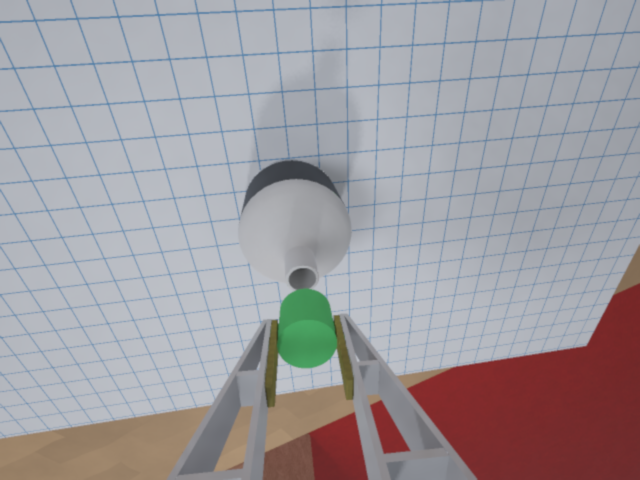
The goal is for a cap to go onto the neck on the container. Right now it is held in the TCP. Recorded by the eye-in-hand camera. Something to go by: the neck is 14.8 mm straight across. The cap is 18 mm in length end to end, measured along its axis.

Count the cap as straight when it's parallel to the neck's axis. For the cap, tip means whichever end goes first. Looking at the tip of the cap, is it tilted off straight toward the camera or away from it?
Away

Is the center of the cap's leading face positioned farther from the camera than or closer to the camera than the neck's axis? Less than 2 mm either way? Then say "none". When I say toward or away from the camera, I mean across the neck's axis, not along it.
Closer

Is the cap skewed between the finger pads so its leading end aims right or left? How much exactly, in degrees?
0 deg
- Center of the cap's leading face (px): (305, 310)
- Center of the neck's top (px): (302, 279)
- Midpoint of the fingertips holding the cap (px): (306, 325)
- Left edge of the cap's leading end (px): (280, 313)
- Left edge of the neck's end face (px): (285, 281)
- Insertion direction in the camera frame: [-0.13, -0.48, 0.87]
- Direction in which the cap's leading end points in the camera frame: [-0.08, -0.36, 0.93]
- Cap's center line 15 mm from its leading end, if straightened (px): (309, 342)
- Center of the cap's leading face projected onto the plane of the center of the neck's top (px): (300, 273)
